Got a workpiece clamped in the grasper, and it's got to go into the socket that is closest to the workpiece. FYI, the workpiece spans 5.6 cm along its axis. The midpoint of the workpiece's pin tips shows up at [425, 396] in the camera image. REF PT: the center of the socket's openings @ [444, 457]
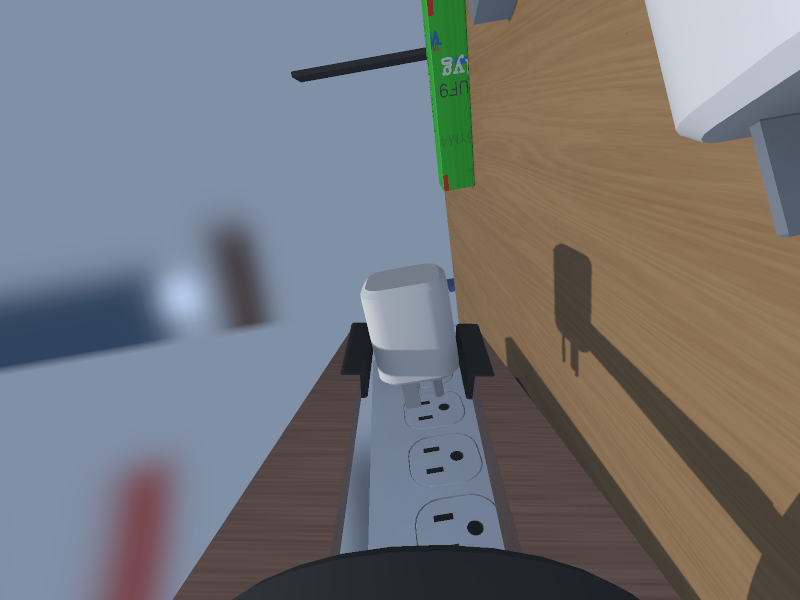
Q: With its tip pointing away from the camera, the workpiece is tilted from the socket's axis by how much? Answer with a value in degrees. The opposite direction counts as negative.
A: 0
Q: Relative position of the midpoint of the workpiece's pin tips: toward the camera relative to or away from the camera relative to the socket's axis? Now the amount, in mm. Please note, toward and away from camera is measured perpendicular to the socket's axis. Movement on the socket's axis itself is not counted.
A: away, 2.7 mm
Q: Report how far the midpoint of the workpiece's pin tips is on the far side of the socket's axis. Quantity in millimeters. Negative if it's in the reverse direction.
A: 2.7
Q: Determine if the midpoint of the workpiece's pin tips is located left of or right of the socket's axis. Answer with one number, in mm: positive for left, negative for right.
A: 3.8
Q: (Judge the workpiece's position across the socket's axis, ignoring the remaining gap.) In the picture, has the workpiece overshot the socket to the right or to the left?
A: It has overshot to the left.
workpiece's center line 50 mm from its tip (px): [404, 290]
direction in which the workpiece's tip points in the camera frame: [0.19, 0.92, 0.36]
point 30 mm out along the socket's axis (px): [435, 404]
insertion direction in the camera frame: [0.16, 0.92, 0.36]
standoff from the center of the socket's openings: 32.8 mm
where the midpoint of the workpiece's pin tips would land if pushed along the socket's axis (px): [435, 454]
